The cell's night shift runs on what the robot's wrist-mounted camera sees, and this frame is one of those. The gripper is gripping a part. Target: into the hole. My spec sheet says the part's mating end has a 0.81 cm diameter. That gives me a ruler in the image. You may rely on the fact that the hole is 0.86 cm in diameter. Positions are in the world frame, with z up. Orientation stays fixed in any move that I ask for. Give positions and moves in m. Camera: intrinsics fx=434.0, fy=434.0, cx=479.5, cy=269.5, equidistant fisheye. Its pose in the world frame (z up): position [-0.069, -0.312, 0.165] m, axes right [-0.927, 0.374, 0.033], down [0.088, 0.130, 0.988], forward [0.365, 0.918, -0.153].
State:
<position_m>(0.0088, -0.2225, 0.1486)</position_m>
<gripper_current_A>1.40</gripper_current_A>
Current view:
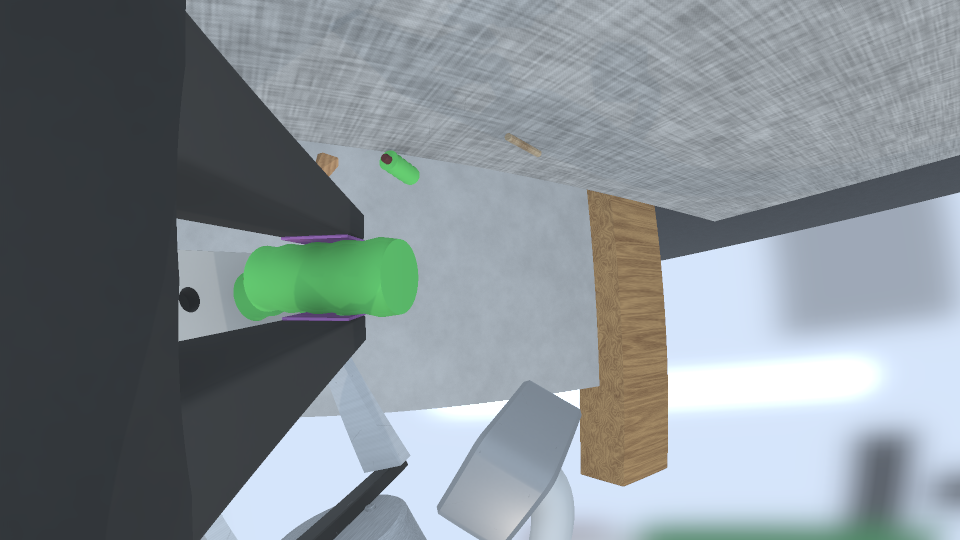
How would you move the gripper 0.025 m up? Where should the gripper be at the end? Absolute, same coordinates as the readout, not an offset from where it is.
(0.0088, -0.2225, 0.1736)
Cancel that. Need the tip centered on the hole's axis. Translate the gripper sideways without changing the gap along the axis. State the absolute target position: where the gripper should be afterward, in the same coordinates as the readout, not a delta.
(0.0086, -0.2292, 0.1495)
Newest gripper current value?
1.40 A
